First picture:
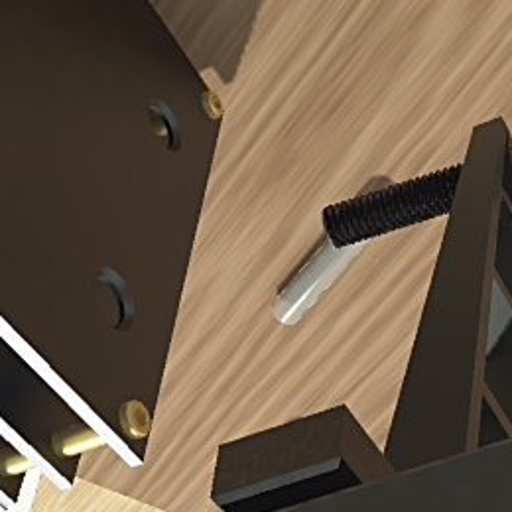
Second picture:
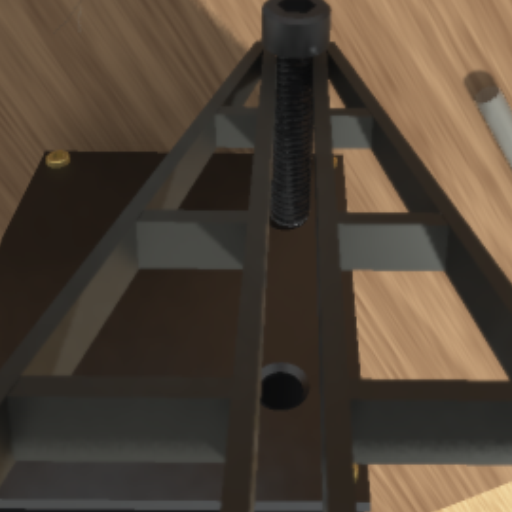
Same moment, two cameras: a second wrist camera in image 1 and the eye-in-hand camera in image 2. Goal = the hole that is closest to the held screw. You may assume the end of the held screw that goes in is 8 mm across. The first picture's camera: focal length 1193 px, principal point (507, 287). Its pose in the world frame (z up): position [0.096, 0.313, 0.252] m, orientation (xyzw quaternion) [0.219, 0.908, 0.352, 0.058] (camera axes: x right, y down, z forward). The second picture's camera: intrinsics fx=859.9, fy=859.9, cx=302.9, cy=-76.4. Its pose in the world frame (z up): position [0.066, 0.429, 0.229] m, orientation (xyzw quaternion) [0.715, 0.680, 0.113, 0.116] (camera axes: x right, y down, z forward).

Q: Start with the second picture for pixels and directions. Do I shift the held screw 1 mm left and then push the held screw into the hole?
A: Yes. It's already straight, so go ahead.
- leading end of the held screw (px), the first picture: (331, 227)
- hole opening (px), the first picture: (114, 299)
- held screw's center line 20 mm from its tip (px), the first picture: (435, 194)
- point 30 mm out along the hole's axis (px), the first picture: (258, 246)
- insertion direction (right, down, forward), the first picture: [-0.92, 0.31, 0.22]
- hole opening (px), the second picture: (280, 385)
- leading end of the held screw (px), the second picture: (289, 213)
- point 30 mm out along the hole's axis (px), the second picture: (281, 270)
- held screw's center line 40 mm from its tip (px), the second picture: (295, 31)
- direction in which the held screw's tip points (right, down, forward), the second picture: [-0.03, 0.94, 0.35]
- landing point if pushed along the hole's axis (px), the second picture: (287, 386)
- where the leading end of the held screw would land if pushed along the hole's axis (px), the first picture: (118, 305)
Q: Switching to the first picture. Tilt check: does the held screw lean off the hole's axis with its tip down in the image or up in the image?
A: up
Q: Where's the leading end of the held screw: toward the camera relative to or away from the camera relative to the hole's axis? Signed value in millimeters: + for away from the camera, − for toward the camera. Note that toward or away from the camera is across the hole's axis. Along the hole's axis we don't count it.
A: 1
